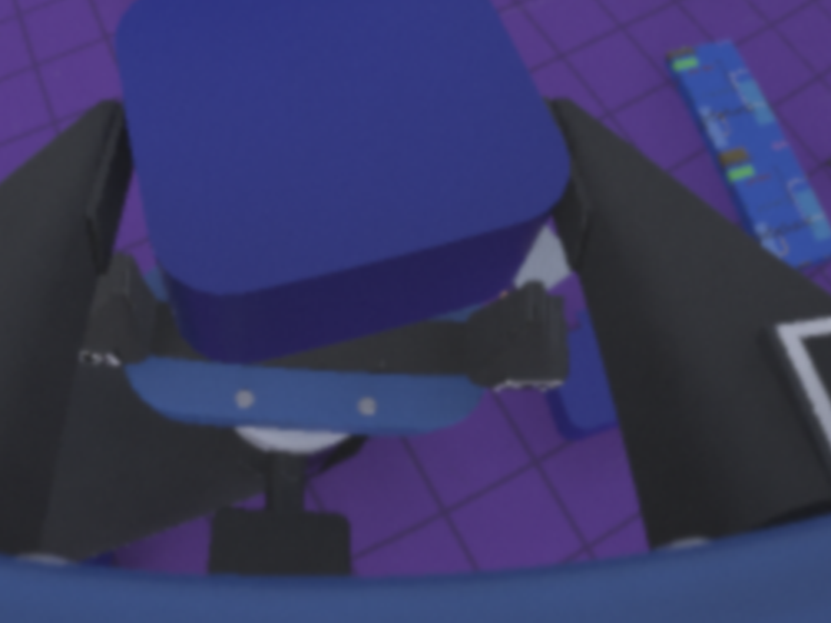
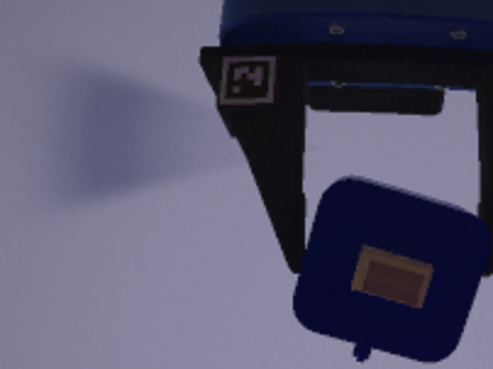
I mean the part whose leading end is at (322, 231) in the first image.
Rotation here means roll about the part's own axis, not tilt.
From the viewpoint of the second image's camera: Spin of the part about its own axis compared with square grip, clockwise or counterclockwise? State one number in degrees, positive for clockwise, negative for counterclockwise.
15

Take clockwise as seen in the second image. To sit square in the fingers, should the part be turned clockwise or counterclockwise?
counterclockwise

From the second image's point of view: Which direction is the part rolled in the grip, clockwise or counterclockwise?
clockwise

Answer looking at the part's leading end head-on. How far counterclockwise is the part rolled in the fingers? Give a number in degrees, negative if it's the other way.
-15
